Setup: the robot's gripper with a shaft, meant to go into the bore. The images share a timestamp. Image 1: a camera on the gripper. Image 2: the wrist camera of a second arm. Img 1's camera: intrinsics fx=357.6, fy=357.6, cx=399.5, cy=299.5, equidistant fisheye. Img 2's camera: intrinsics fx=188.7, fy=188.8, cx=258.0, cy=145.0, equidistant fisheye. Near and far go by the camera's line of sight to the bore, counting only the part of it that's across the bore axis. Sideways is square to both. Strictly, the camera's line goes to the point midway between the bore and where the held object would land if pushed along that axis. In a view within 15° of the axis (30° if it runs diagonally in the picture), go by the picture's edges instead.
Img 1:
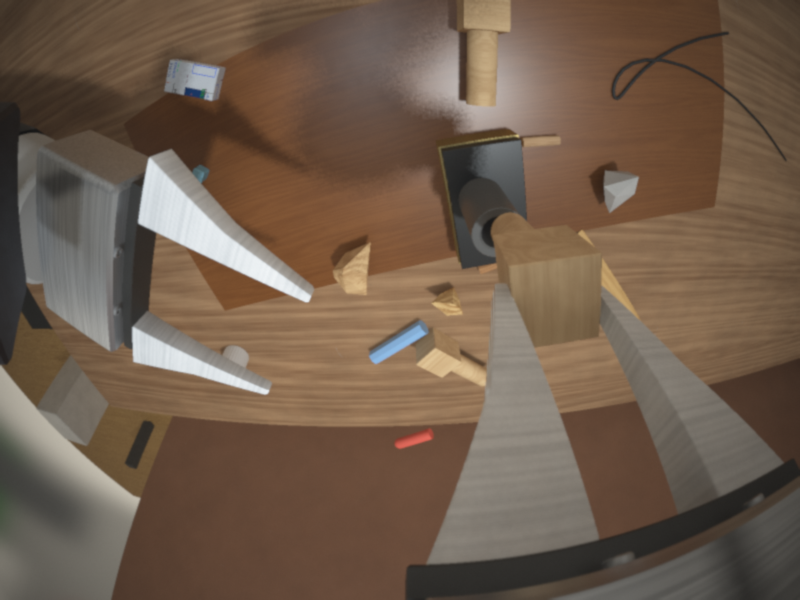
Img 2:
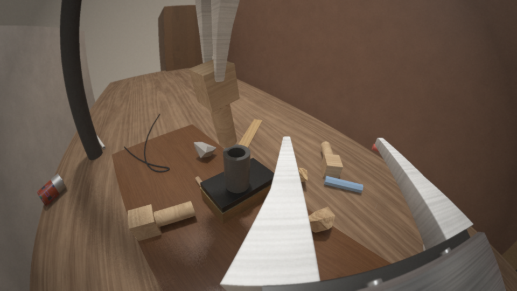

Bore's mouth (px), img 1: [499, 233]
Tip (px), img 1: [510, 231]
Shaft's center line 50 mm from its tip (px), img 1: [532, 264]
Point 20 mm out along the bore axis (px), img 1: [507, 251]
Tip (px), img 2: [228, 141]
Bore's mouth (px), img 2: [236, 151]
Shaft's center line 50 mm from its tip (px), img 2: [218, 101]
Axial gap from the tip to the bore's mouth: 16.4 mm
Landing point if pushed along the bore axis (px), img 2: [228, 153]
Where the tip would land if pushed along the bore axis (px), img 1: [502, 218]

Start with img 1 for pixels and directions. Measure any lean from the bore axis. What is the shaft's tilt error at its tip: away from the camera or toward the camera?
The tip is off by 14° away from the camera.

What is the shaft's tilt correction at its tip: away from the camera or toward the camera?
The tip needs 14° toward the camera.

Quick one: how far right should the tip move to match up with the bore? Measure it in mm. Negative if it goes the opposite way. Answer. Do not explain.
-5.9

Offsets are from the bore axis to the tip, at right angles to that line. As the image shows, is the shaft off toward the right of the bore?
Yes

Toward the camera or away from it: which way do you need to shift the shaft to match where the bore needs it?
Away

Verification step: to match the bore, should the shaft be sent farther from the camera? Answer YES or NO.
YES

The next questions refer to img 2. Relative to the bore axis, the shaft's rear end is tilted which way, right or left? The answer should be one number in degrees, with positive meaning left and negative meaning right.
+9

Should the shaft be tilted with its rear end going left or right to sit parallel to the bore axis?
Right
